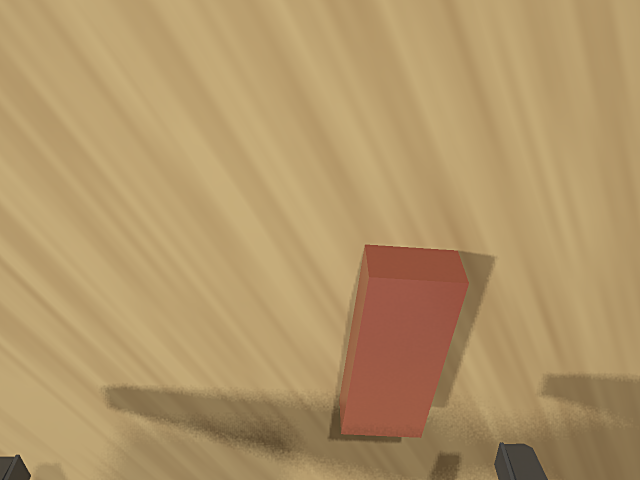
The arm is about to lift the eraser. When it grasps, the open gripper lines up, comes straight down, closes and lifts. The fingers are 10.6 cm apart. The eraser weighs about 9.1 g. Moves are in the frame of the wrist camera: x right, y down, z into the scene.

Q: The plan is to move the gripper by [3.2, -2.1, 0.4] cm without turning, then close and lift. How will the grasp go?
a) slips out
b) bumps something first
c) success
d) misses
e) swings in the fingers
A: c
